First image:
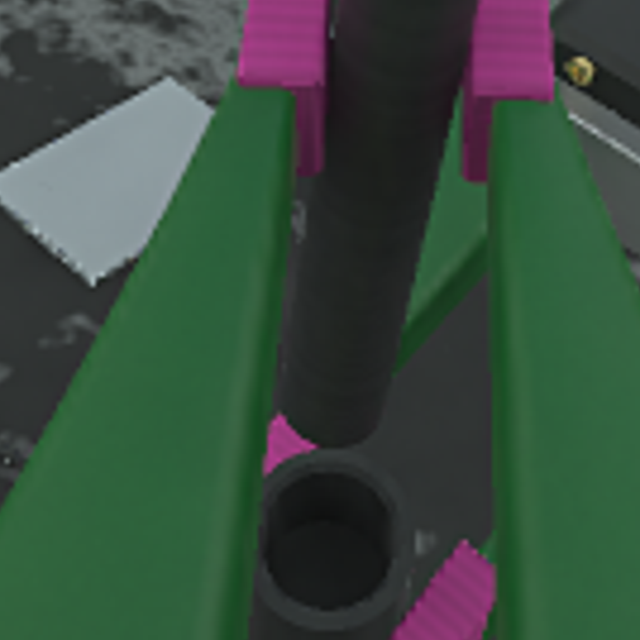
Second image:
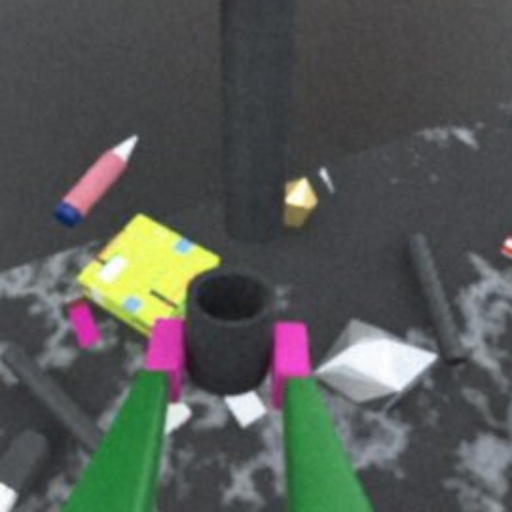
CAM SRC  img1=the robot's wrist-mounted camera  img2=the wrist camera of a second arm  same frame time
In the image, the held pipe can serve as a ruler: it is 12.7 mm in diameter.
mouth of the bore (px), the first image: [328, 534]
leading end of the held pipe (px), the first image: [332, 395]
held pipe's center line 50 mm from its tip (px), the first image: [386, 117]
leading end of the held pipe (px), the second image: [253, 225]
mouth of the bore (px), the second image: [230, 293]
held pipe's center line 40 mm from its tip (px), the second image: [257, 34]
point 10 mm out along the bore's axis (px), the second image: [232, 259]
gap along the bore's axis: 22.0 mm
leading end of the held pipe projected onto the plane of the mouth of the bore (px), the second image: [247, 305]
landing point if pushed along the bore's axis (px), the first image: [323, 491]
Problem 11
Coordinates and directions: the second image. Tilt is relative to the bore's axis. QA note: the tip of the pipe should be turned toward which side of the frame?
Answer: Left
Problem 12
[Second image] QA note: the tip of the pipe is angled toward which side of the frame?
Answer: Right
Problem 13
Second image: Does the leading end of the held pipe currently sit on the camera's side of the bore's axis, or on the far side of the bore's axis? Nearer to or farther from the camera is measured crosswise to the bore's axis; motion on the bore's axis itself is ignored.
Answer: camera's side
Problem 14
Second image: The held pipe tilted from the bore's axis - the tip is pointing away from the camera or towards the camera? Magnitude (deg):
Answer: away, 1.9 degrees
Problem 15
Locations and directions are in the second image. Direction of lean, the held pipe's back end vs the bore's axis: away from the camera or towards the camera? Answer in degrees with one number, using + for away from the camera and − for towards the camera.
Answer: -1.9
